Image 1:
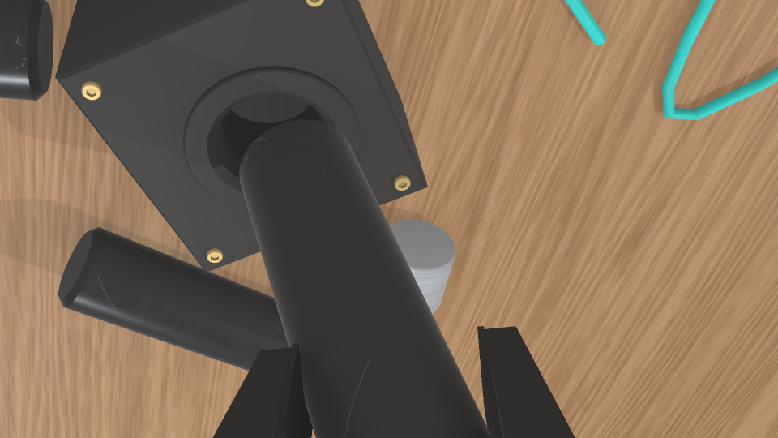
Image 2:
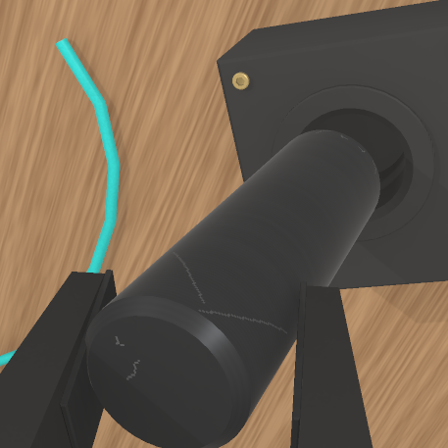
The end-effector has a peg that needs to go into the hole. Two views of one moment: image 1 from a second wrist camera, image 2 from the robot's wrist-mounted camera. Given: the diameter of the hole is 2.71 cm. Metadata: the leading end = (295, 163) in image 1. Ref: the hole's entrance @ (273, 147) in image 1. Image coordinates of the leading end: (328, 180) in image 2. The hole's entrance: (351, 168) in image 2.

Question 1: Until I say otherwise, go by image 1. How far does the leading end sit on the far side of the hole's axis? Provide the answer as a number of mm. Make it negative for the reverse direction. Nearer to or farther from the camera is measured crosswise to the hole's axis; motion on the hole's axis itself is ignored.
-1.0

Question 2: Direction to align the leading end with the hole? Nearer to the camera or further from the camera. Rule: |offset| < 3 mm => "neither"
neither
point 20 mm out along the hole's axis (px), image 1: (278, 201)
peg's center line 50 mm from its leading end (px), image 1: (355, 319)
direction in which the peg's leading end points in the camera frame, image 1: [-0.31, -0.62, 0.72]
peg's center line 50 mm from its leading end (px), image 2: (254, 269)
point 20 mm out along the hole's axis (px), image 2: (343, 198)
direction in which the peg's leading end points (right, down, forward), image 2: [0.30, -0.40, 0.87]
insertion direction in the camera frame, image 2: [0.15, -0.43, 0.89]
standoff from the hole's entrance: 8.5 mm
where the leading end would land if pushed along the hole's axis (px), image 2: (333, 167)
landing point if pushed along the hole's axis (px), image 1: (292, 142)

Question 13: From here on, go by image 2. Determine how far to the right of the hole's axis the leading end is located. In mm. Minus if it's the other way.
-4.5

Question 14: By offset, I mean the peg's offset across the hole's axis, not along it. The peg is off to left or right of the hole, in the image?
Left
